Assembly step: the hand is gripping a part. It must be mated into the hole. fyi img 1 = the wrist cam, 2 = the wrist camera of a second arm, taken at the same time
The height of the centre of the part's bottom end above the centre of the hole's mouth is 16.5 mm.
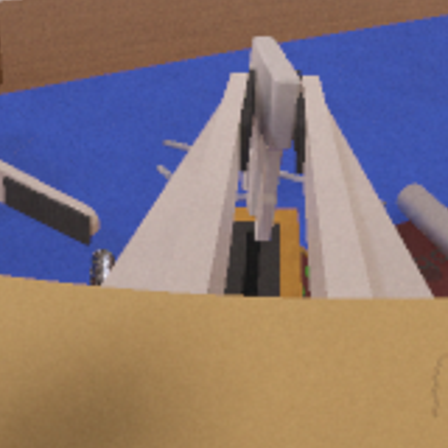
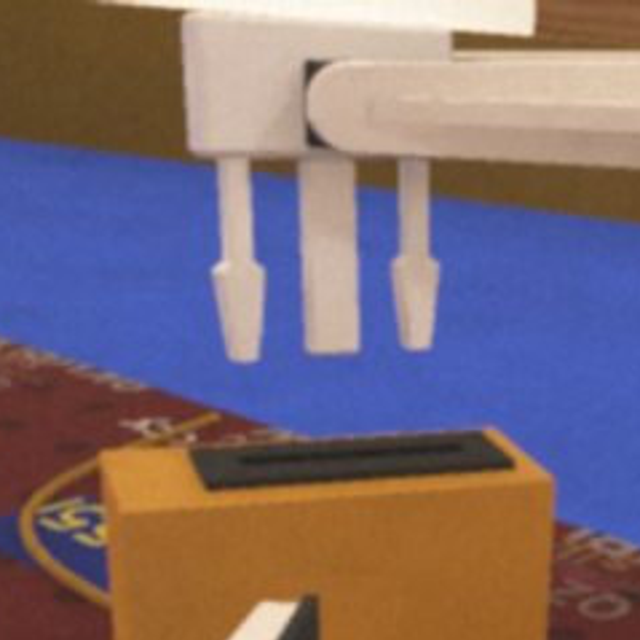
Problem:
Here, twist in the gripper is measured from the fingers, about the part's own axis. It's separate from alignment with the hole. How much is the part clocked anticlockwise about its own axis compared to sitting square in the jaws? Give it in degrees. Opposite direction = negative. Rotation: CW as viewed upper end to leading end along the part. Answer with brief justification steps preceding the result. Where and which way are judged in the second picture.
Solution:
Across its leading end, its midline runs from [231, 360] to [425, 346]
Square in the fingers, that would run from [226, 357] to [432, 349]
So it's rolled about 10° anticlockwise
Final answer: 10
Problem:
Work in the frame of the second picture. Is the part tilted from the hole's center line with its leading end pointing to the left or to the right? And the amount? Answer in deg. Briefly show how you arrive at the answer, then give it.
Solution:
Leading end at [332, 353]
30 mm back along its center line: [326, 149]
If it were straight, that would be at [330, 150]
The difference has a component of 5.0 px to the left
At about 6.83 px/mm, that's 5.0 / 6.83 = 0.7 mm
Its upper end leans asin(0.7 / 30) = 1° that way, so its leading end points to the right
Final answer: 1 degree right
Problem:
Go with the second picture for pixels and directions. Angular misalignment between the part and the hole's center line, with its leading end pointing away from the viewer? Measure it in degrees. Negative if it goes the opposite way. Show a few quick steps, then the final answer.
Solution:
If it were straight, the part would be seen about 76° from end-on
It's seen about 81° from end-on
Its upper end leans 81 - 76 = 5° away from the viewer, so its leading end points toward the viewer
Final answer: -5
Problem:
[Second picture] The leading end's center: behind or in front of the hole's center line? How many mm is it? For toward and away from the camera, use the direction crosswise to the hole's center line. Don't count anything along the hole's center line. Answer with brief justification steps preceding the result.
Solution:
The second picture: leading end at [332, 353], hole at [353, 454]
The first picture: leading end at [254, 210], hole at [251, 262]
Let g be the gap along the axis, d the offset away from the second picture's camera, and s the offset to the right in the second picture
s ≈ -3.1 mm
In the second picture it looks 15.6 mm out along the axis: 0.95 g + 0.3 d = 15.6
In the first picture it looks 0.5 mm across the axis (right is positive): 0.96 d - 0.28 s = 0.5
Solving: g = 16.5 mm, d = -0.4 mm
Final answer: 0.4 mm in front
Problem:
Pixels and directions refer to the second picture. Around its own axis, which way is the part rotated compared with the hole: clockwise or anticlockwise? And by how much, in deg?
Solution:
10 degrees anticlockwise
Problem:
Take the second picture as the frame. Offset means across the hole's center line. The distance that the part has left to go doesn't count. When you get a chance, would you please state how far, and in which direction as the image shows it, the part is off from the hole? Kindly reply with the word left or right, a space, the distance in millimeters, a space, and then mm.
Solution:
left 3.1 mm
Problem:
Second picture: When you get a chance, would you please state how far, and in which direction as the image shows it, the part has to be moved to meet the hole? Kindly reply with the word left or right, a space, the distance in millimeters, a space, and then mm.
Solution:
right 3.1 mm
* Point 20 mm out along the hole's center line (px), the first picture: [252, 205]
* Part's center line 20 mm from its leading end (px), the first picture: [262, 149]
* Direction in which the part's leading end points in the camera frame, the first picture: [-0.13, 0.94, 0.30]
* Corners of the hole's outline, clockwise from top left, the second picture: [235, 457], [457, 443], [465, 451], [240, 466]
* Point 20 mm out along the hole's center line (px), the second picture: [352, 330]
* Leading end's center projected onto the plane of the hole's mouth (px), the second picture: [333, 454]
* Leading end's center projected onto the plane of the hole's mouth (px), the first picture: [253, 257]
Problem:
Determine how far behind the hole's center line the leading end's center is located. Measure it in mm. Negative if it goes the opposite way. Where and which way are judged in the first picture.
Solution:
3.1
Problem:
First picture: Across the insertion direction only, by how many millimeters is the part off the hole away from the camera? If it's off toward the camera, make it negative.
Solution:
+3.1 mm
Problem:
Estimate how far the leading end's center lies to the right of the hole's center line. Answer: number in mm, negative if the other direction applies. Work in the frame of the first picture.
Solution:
0.5
